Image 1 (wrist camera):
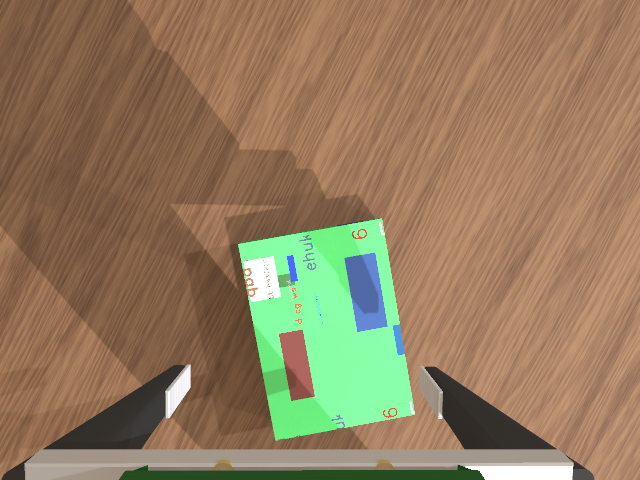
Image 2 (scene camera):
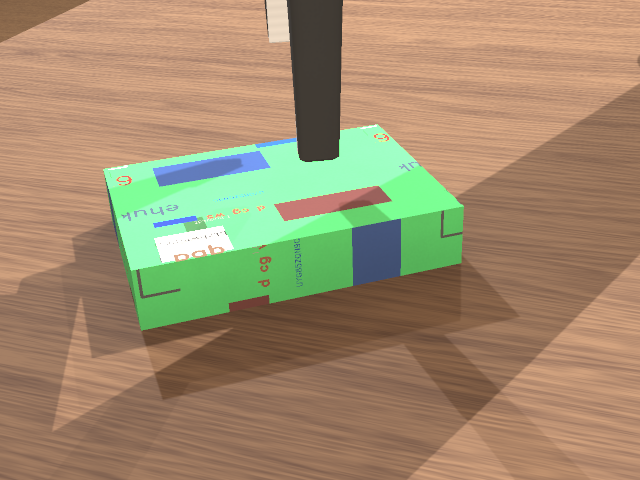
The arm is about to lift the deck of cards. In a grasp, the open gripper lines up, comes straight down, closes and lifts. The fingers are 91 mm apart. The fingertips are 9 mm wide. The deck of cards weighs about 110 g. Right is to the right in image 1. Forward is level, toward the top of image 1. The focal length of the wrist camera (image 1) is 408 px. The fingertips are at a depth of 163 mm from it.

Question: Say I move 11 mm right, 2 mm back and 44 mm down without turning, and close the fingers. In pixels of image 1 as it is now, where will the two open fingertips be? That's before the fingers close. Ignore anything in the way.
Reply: [237, 345] and [415, 346]

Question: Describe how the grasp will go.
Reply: It's held firmly, and lifts cleanly.

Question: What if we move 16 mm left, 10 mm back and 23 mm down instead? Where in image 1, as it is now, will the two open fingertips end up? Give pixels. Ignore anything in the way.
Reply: [169, 377] and [370, 378]

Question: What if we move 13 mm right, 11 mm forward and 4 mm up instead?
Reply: [222, 350] and [456, 352]

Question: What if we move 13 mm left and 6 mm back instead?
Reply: [156, 390] and [385, 391]
